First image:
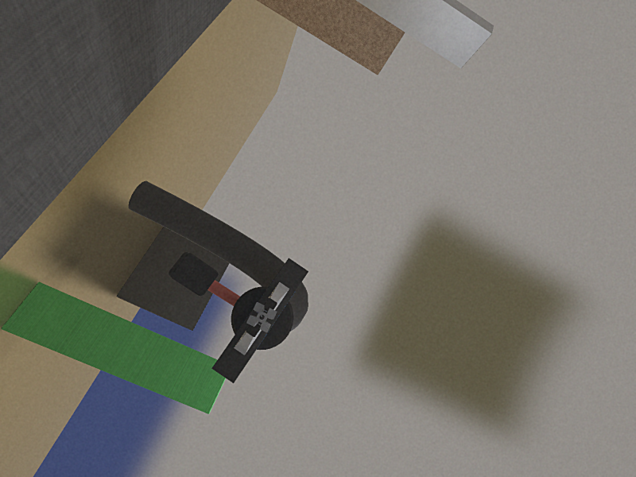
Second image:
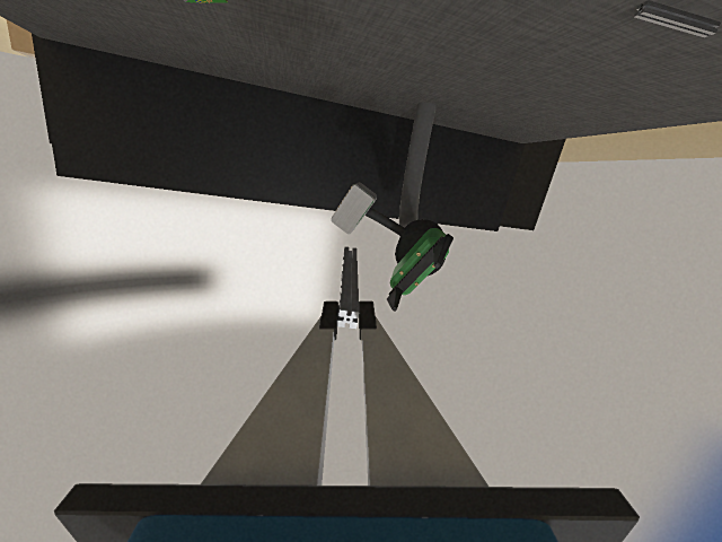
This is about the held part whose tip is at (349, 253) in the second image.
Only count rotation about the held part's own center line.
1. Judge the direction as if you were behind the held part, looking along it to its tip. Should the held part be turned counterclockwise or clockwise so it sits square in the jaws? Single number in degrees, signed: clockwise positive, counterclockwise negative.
-9

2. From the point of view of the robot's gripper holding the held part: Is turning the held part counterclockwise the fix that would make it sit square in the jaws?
yes

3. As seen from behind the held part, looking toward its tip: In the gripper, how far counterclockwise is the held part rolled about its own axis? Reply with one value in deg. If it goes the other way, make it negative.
-9

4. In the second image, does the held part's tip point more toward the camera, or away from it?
away
